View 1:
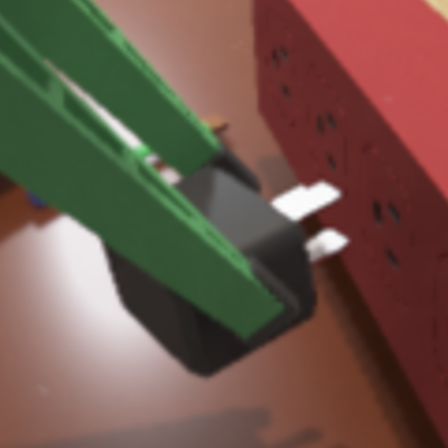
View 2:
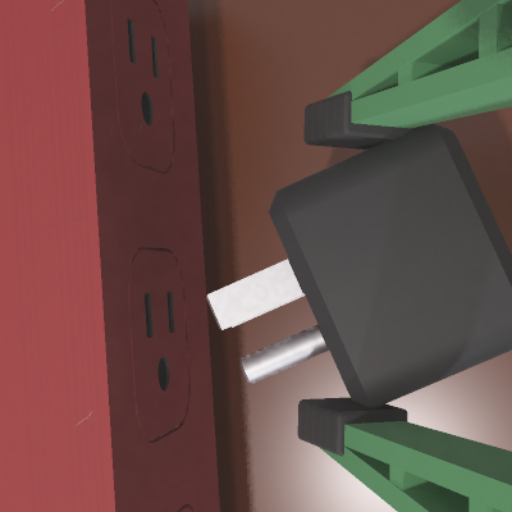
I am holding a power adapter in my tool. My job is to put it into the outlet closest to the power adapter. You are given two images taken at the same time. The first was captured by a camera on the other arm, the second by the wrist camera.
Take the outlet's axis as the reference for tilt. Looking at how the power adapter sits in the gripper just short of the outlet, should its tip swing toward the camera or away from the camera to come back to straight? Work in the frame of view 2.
Its tip should swing 6° away from the camera.
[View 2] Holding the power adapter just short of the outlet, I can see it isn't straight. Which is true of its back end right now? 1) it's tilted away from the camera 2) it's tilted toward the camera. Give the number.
1
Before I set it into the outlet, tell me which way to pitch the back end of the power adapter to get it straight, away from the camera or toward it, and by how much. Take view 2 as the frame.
Toward the camera by 6°
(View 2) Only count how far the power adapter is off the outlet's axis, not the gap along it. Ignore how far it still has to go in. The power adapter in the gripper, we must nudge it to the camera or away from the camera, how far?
Away from the camera, 7.8 mm.
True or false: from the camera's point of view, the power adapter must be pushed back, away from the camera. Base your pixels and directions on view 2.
True
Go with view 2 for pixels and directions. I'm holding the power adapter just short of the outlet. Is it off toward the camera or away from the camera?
It's off toward the camera.
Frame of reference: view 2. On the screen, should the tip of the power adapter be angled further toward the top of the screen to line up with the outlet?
Yes
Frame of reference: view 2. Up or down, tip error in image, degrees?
Down 21°
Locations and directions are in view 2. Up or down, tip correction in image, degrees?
Up 21°
